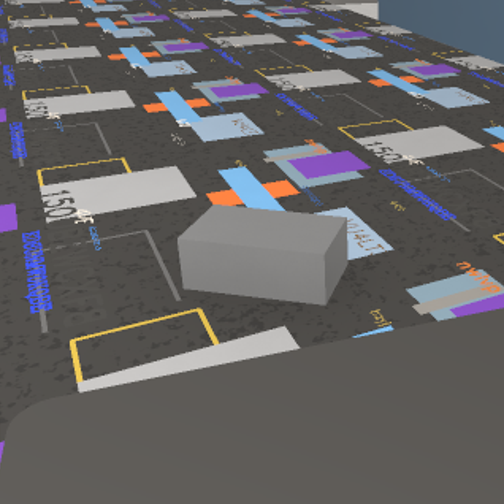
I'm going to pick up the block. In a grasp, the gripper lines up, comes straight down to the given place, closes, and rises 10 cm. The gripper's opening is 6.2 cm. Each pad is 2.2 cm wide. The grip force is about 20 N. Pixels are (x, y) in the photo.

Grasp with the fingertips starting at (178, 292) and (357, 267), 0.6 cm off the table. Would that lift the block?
No
